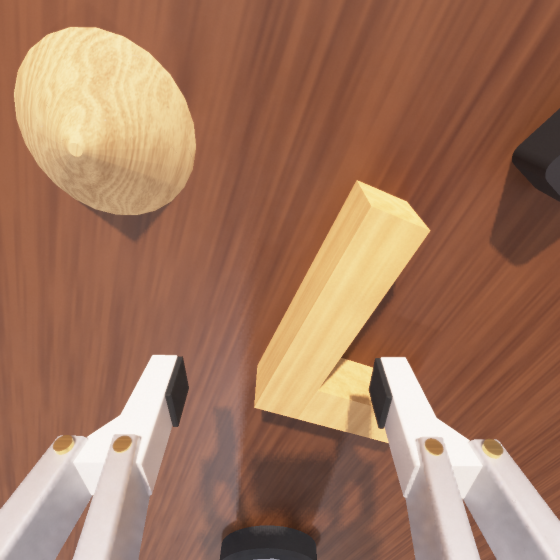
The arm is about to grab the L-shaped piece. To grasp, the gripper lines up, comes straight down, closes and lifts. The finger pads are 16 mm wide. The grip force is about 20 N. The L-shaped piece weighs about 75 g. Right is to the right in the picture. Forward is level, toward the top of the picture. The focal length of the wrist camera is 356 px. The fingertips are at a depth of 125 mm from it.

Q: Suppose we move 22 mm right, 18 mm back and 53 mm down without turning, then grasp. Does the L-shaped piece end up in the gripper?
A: Yes.
